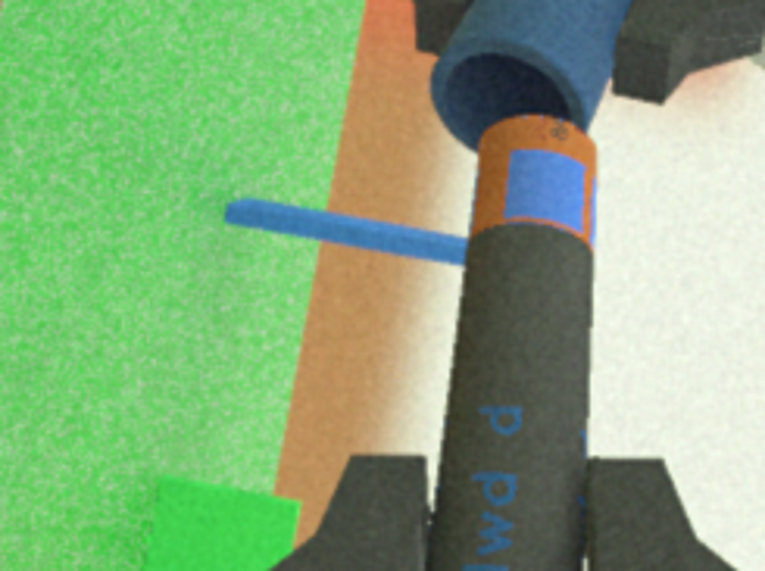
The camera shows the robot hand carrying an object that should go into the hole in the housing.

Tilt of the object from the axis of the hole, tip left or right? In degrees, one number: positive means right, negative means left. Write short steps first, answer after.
Tip at [538, 149]
30 mm back along its center line: [518, 396]
If it were straight, that would be at [445, 350]
The difference has a component of 88.8 px right
At about 10.19 px/mm, that's 88.8 / 10.19 = 8.7 mm
Its rear end leans asin(8.7 / 30) = 17° that way, so its tip points left
Final answer: -17
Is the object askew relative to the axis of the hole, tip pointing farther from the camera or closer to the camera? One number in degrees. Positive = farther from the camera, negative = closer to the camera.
-7
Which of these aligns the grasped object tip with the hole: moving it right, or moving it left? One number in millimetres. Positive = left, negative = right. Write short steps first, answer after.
Tip at [538, 149], hole at [506, 107]
Gap along the axis ≈ 3.5 mm
Pushed straight in, it lands at [547, 130]
Its miss has a component of 47.1 px right
Scale that way ≈ 8.17 px/mm
Offset = 47.1 / 8.17 = 5.8 mm
Final answer: 5.8
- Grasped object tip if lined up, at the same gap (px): [496, 125]
